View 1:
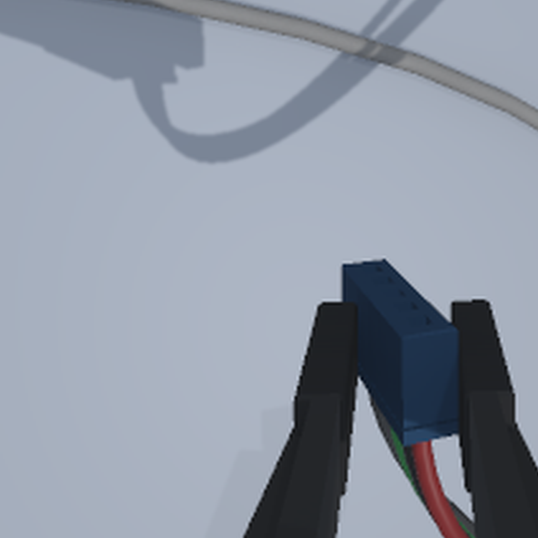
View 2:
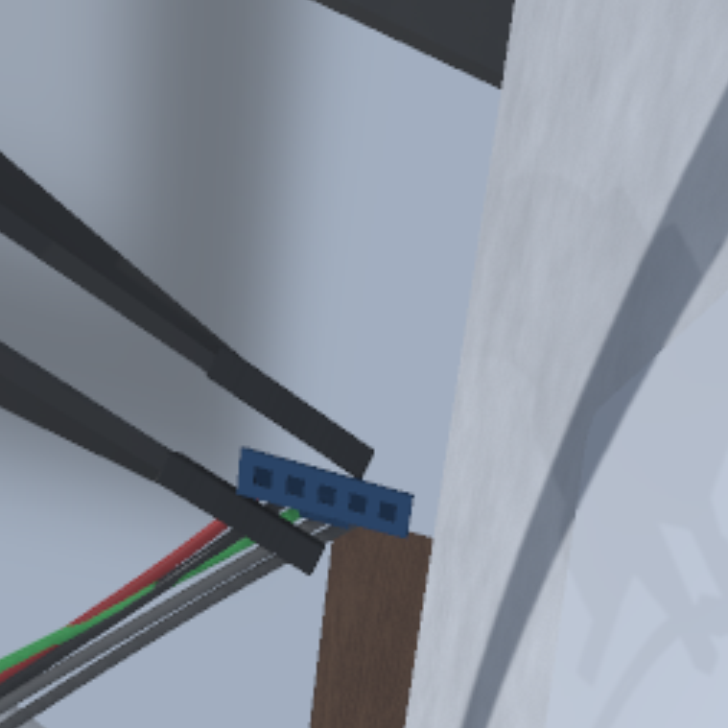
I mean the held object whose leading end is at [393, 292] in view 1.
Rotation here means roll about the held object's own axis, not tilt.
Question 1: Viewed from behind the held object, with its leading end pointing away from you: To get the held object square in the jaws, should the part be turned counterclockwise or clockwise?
Counterclockwise
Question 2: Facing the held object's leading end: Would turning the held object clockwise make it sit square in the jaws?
Yes
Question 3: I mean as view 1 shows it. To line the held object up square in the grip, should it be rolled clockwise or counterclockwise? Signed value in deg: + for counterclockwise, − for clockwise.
-19
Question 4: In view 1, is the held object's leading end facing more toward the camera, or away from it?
Toward
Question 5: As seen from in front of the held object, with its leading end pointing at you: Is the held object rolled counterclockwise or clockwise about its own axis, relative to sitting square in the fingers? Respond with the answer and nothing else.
Counterclockwise
